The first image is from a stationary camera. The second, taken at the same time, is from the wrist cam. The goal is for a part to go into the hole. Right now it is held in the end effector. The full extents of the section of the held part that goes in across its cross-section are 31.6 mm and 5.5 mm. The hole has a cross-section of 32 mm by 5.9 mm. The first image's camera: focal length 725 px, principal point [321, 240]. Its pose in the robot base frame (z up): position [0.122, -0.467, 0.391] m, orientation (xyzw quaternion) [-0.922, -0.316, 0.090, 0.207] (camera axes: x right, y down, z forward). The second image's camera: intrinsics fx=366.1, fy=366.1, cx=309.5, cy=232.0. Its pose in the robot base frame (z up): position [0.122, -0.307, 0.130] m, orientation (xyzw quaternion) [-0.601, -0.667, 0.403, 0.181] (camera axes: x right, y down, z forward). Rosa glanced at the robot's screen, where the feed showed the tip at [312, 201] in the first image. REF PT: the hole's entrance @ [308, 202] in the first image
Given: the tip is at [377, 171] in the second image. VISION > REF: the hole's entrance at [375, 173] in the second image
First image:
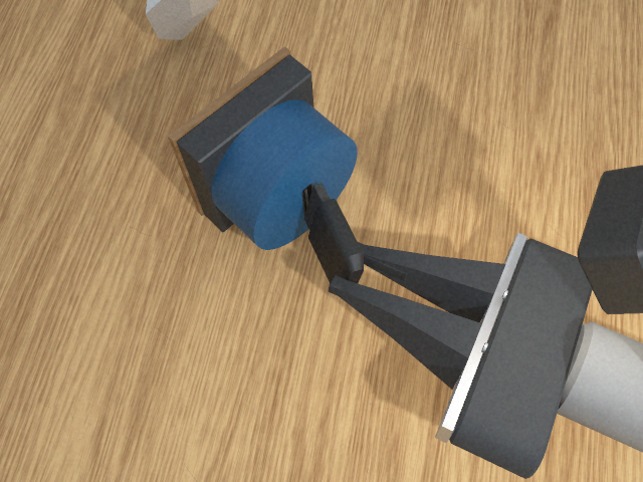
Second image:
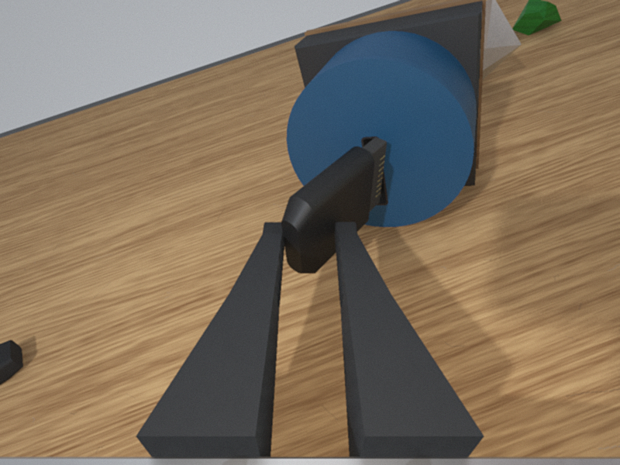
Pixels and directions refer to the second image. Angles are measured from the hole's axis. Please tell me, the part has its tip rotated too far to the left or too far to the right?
Too far to the right.
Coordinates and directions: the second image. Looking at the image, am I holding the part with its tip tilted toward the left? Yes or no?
No
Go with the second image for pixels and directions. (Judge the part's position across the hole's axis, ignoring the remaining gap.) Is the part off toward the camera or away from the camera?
toward the camera
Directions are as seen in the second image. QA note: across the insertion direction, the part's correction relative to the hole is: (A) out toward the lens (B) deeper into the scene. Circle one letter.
B
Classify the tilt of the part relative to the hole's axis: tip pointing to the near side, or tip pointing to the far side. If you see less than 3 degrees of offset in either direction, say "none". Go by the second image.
near side
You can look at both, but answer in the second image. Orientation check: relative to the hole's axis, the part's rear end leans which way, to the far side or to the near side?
far side
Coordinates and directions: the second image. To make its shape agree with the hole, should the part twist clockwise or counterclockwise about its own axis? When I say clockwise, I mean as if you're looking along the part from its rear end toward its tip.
counterclockwise
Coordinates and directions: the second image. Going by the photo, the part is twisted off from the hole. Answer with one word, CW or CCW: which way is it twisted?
CW
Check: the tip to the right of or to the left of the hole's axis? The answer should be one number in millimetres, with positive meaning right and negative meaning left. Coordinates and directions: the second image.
1
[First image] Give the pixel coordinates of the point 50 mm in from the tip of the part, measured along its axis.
[350, 278]
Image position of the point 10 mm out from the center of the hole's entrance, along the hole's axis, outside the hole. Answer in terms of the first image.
[321, 213]
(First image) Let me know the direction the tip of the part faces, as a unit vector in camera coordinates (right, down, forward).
[-0.39, -0.81, 0.44]
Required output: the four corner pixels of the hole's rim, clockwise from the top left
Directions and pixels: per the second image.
[362, 139], [377, 138], [386, 203], [373, 203]
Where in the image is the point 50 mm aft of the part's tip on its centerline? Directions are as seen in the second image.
[296, 244]
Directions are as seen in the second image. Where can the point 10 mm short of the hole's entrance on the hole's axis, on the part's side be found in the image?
[370, 186]
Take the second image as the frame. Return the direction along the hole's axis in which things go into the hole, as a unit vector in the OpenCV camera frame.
[0.34, -0.66, 0.68]
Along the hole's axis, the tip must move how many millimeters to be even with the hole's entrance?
2 mm
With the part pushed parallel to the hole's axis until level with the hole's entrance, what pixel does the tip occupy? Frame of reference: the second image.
[378, 169]
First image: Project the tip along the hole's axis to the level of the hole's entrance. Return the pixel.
[310, 198]
